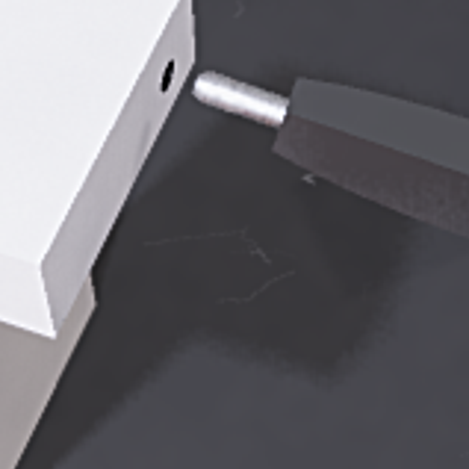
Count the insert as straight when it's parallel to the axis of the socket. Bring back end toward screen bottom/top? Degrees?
Toward screen top, 3°

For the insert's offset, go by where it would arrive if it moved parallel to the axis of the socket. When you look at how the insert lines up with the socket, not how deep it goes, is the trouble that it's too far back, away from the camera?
No

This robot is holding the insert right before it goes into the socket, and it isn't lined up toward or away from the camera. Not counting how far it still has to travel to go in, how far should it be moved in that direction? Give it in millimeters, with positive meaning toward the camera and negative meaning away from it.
-5.3 mm

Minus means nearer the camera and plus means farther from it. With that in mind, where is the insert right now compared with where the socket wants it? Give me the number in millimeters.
-5.3 mm

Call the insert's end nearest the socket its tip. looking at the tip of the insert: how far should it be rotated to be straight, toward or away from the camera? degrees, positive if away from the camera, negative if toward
+11°

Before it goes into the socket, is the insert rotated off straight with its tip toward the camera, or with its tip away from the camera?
It's rotated with its tip toward the camera.

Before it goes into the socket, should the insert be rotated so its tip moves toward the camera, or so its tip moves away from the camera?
It should be rotated so its tip moves away from the camera.
